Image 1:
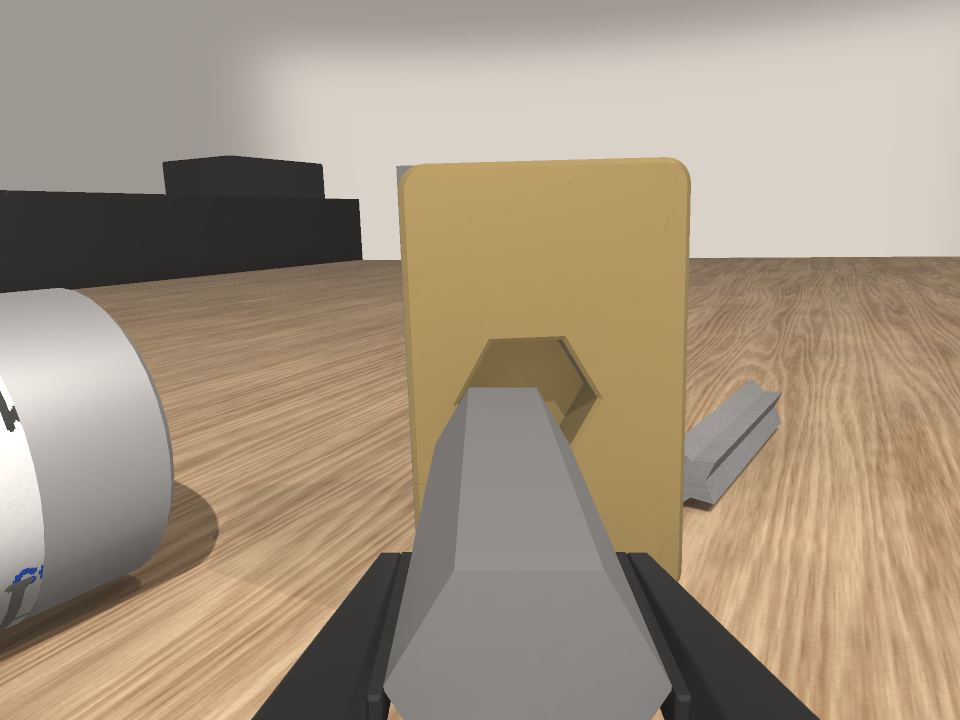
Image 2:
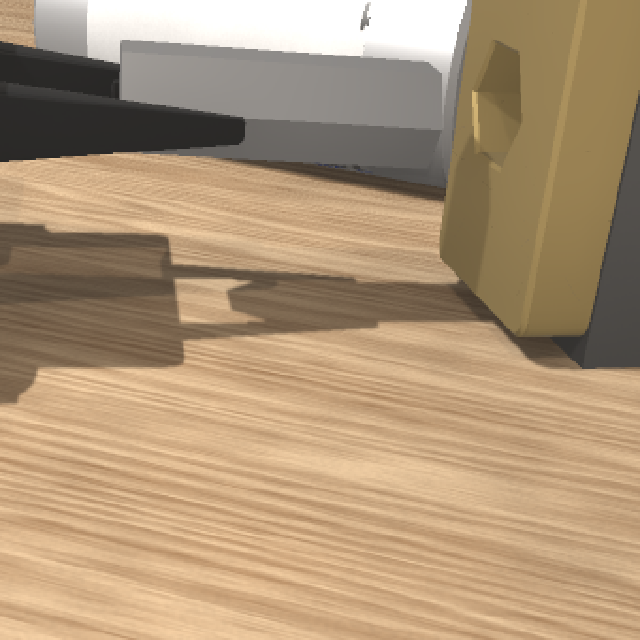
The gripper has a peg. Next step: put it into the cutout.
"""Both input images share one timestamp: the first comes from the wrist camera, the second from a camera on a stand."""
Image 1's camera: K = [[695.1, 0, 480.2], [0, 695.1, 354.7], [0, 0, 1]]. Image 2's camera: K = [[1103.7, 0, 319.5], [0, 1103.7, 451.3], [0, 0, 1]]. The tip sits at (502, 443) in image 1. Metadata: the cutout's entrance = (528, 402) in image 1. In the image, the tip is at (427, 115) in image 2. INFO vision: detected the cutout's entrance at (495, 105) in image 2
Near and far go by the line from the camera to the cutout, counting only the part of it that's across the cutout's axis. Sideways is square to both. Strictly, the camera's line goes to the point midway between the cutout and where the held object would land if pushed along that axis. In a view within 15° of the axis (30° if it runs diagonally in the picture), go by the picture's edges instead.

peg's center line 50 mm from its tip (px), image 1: (519, 612)
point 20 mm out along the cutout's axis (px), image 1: (545, 436)
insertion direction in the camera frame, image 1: [-0.06, -0.19, 0.98]
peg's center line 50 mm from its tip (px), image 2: (175, 99)
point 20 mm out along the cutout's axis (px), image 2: (399, 102)
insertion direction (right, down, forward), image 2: [0.97, -0.05, 0.25]
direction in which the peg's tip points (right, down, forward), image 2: [0.98, 0.00, 0.21]
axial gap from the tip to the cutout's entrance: 11.7 mm
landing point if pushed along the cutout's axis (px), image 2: (482, 117)
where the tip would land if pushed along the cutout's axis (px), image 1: (496, 423)

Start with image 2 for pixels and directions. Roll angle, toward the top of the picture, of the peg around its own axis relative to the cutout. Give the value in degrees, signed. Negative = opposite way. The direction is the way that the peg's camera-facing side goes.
-2

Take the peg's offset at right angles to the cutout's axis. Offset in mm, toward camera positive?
-6.3 mm

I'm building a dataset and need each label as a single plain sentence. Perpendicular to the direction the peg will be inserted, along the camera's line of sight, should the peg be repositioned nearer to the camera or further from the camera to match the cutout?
It should be repositioned nearer to the camera.

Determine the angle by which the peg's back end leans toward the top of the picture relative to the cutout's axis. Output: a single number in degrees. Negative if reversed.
+2

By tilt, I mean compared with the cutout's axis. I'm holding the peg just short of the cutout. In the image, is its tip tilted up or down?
Down

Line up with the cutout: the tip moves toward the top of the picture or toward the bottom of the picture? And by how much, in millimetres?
up, 2.2 mm

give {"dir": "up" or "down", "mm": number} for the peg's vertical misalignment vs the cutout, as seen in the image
{"dir": "down", "mm": 2.2}

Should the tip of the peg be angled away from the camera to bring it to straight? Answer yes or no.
yes

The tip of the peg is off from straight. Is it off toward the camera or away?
toward

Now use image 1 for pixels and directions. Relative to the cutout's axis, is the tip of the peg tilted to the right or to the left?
right
